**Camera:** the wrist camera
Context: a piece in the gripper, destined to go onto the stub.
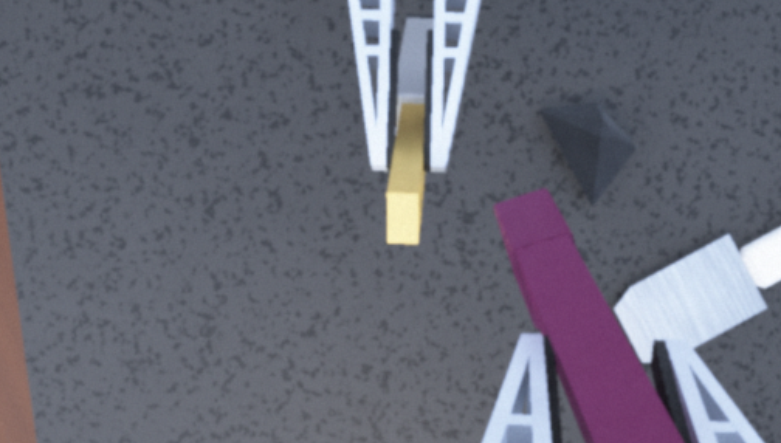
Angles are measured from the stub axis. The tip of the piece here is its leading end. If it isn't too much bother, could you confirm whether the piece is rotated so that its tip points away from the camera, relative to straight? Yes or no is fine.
Yes

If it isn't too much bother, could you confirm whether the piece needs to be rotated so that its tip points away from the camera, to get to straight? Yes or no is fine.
No

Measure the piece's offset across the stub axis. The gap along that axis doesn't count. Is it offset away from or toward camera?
Toward

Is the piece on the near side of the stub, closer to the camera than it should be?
Yes

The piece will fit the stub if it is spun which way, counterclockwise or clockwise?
clockwise

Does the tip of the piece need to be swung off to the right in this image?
Yes.

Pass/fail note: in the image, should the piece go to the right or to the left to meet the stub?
To the left

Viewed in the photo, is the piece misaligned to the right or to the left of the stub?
Right

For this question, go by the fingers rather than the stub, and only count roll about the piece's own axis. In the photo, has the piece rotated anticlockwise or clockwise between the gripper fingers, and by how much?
It has rotated 19° anticlockwise between the fingers.
